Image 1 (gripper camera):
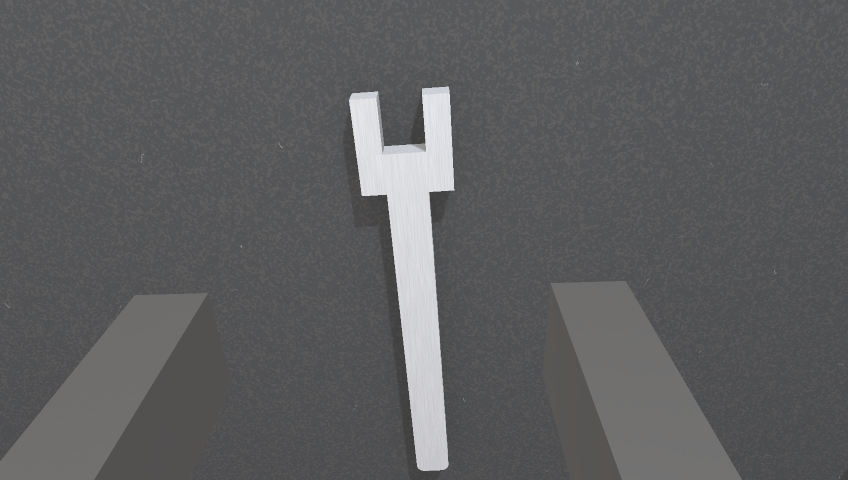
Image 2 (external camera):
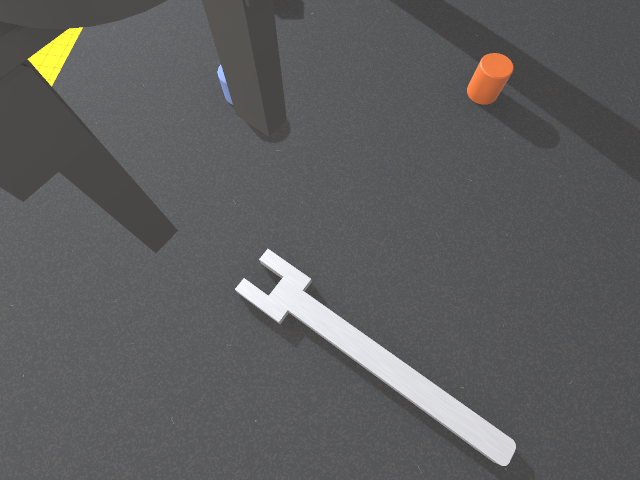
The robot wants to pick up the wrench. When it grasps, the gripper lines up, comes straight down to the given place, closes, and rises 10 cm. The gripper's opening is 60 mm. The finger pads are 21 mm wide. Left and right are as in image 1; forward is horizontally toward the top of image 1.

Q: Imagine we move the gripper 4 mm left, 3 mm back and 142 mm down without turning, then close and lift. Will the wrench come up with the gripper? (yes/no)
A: no

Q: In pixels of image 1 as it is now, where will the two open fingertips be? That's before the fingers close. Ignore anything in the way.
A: (323, 126) and (468, 121)

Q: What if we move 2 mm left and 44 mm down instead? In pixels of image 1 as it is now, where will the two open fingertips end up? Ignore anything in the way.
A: (270, 228) and (505, 221)

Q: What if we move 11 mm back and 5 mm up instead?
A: (224, 398) and (543, 389)

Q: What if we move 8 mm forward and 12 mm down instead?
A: (234, 268) and (537, 259)
